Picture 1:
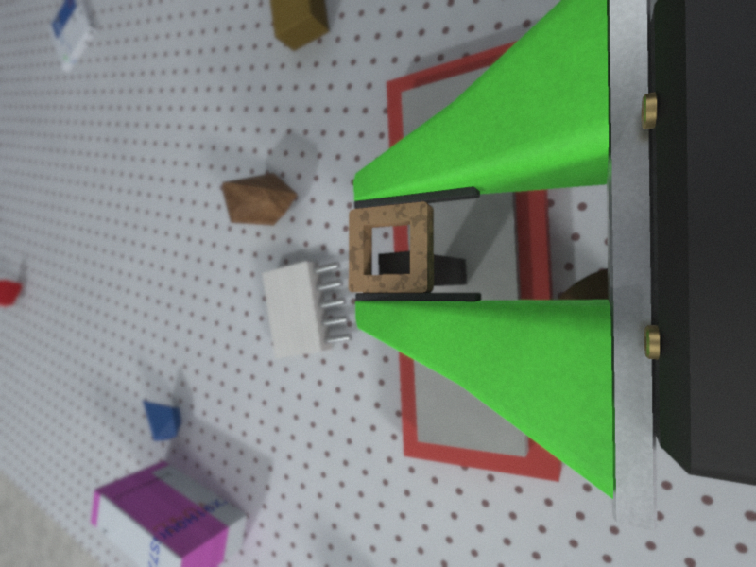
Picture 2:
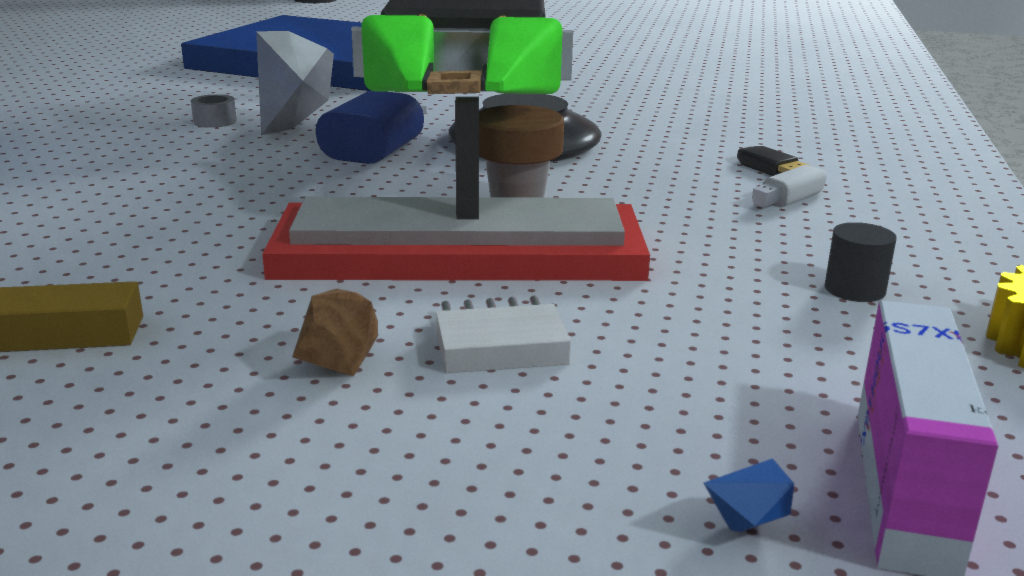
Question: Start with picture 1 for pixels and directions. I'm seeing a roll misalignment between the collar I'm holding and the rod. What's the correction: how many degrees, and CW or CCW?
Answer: 2° CCW
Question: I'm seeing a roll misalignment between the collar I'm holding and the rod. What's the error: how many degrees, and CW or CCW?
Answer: 2° CW
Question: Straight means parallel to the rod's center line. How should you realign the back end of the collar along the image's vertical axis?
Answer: Tilt it down
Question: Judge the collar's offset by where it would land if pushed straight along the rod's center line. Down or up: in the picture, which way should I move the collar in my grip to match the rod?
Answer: down
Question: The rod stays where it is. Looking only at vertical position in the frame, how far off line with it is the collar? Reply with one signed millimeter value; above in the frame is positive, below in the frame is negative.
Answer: +4.7 mm
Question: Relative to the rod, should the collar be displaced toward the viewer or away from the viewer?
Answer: Away from the viewer
